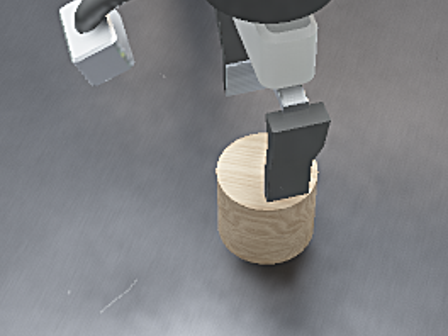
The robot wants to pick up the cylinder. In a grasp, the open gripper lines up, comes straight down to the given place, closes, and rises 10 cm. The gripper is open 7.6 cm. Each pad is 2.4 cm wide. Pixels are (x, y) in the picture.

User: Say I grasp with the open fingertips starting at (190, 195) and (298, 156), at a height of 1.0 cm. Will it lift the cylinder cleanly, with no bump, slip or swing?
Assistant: No.
